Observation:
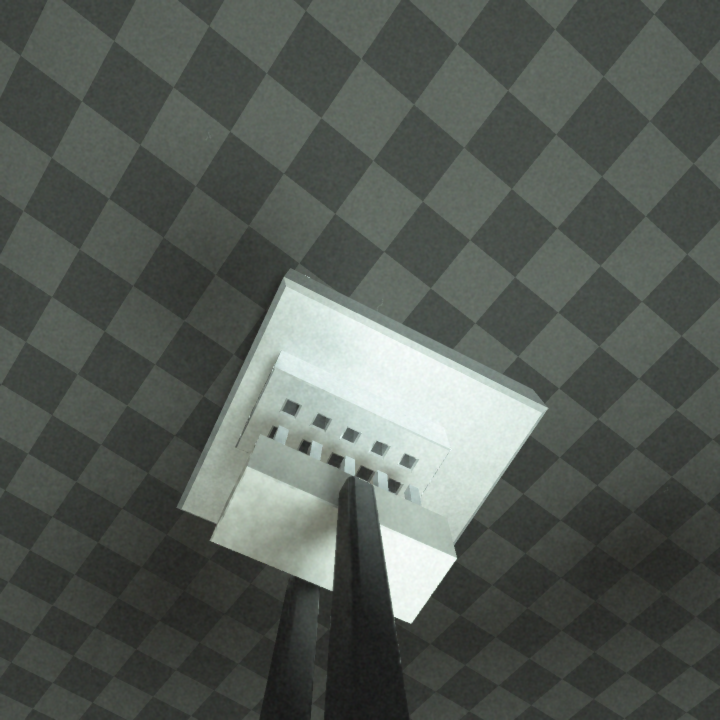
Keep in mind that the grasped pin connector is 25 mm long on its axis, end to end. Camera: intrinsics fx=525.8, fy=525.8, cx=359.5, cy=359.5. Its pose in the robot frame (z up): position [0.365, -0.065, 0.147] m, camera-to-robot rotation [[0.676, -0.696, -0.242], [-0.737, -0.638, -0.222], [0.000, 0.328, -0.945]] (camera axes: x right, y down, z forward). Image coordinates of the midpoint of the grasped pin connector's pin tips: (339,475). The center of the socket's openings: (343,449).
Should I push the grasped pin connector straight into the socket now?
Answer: Yes. It's lined up and straight, so push it straight in.
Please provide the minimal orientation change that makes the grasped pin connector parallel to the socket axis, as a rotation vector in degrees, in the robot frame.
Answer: [0, 0, 0]
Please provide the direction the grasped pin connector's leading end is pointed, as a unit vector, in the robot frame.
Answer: [0.00, -0.01, -1.00]
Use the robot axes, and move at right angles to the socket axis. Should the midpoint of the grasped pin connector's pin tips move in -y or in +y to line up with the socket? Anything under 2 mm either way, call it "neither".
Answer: neither
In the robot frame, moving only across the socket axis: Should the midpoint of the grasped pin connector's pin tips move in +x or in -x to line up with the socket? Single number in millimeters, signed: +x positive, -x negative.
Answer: 0.1
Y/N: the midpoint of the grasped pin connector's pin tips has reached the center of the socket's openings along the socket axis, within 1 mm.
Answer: No
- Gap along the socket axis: 12.5 mm
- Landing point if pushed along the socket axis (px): (341,448)
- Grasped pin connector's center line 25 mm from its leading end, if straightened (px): (334,550)
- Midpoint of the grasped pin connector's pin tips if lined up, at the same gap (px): (341,476)
